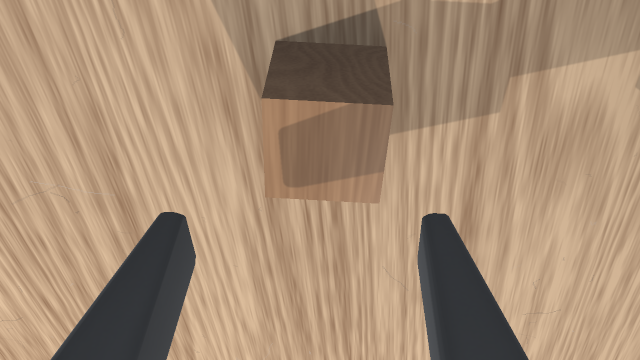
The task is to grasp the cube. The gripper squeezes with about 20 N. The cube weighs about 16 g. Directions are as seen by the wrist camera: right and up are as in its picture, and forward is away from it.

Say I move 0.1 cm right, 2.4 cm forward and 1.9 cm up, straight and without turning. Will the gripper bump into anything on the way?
No

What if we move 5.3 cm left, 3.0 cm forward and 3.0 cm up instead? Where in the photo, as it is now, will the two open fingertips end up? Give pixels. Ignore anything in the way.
[27, 117] and [206, 116]

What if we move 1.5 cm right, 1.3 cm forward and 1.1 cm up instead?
[264, 189] and [471, 189]
